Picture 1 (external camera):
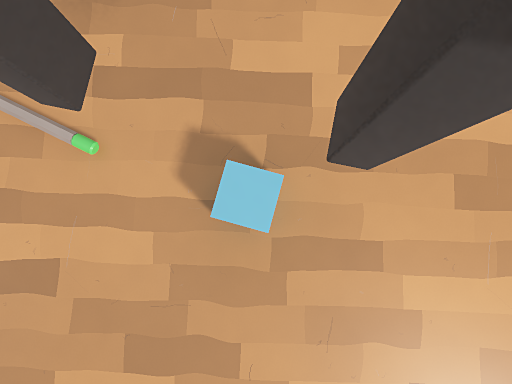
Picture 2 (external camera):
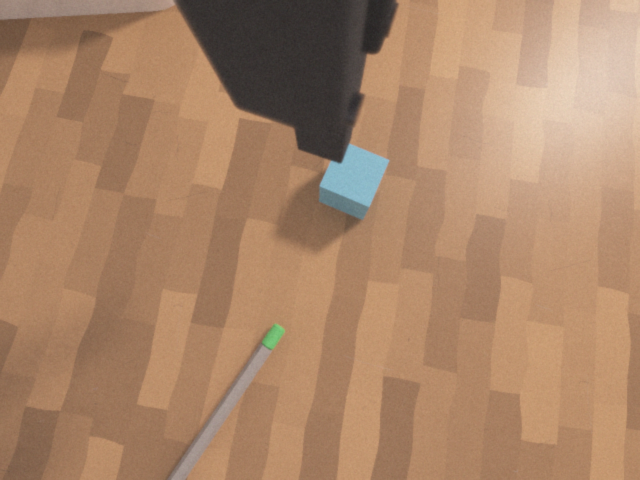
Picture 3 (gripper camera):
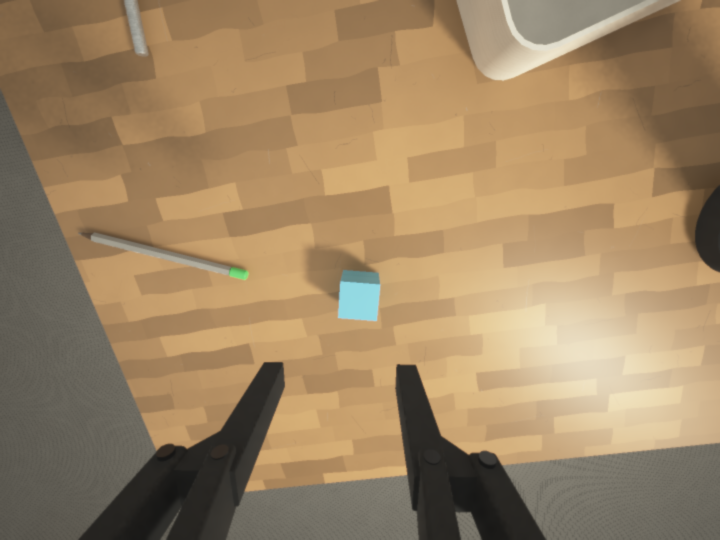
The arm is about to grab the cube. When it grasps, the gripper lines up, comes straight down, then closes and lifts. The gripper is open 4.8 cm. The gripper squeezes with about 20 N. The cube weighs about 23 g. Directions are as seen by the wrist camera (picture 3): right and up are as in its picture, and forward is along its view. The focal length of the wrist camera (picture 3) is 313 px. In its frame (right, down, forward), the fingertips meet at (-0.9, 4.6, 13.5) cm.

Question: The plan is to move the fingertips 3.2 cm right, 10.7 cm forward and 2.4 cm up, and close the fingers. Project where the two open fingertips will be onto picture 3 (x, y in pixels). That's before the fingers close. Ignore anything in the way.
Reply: (358, 297) and (421, 298)

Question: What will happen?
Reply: A finger hits the cube on the way in.
